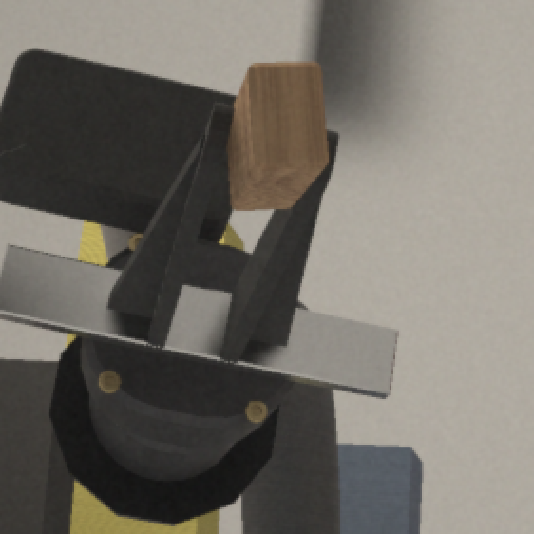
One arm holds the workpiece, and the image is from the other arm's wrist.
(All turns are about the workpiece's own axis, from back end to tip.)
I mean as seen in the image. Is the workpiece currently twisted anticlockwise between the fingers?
yes

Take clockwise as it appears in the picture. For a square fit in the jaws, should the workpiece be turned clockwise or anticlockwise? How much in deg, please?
clockwise, 17°

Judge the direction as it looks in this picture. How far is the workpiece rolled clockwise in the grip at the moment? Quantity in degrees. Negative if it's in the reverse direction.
-17

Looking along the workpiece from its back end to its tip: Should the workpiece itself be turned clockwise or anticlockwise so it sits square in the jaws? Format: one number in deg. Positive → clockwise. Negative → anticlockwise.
-17
